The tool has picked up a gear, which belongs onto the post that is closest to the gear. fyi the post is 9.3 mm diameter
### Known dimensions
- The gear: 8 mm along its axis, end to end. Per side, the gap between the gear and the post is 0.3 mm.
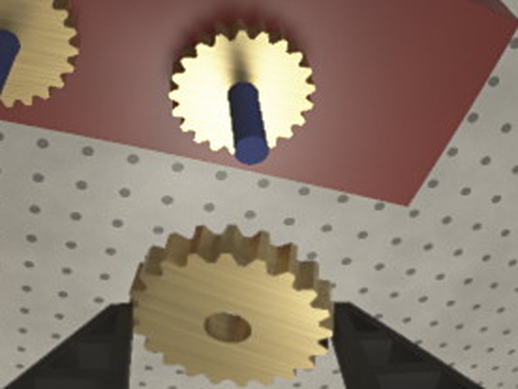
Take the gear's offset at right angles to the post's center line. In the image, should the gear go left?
No
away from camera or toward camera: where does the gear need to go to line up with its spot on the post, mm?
toward camera, 2.7 mm
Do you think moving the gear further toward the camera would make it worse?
No
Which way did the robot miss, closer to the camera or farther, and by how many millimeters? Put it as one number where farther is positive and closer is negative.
+2.7 mm
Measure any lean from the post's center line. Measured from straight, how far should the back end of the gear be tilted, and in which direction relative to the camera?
4°, away from the camera
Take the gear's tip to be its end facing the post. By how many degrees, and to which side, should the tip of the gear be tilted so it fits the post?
11° to the left
